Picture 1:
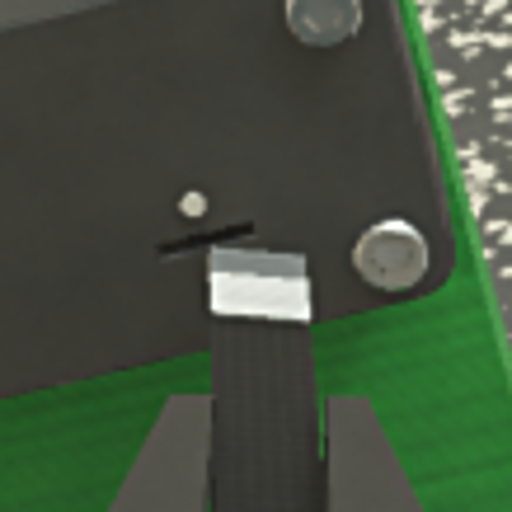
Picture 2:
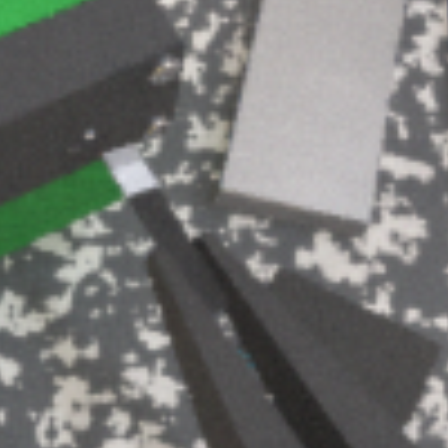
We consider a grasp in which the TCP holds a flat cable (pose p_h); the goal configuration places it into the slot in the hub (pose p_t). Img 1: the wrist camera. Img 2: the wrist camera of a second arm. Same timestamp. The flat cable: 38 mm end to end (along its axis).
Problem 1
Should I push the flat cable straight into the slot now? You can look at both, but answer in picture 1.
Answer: No. Tilt the flat cable's rear end 2° to the left and 3° nearer to the camera, pivoting on its tip. Turn it 22° anticlockwise, as seen from its rear end. Shift the flat cable 4.6 mm to the left and 0.8 mm further from the camera. Then push it straight in.

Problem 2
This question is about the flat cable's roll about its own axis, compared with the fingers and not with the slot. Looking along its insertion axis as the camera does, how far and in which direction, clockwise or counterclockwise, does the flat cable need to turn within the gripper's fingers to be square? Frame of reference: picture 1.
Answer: It needs to turn 6° counterclockwise in the fingers.

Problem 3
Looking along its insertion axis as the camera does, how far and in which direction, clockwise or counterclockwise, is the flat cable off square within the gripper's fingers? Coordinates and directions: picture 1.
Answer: It's 6° clockwise off square in the fingers.
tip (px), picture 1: (257, 255)
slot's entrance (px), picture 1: (204, 241)
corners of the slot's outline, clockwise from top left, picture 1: (156, 247), (249, 224), (253, 235), (160, 258)
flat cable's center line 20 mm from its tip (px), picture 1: (264, 391)
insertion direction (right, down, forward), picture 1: [0.02, -0.20, 0.98]
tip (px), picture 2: (117, 150)
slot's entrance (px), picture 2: (88, 143)
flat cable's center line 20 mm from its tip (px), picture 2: (167, 232)
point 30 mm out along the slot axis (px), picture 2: (162, 266)
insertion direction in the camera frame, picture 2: [-0.47, -0.79, 0.39]
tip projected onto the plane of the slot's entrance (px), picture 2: (108, 136)
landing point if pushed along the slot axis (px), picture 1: (257, 235)

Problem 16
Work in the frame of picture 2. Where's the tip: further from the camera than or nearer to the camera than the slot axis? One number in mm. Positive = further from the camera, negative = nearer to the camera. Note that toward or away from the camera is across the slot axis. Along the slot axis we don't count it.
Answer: 1.9

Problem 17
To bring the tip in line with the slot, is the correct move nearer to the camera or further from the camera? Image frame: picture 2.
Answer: nearer
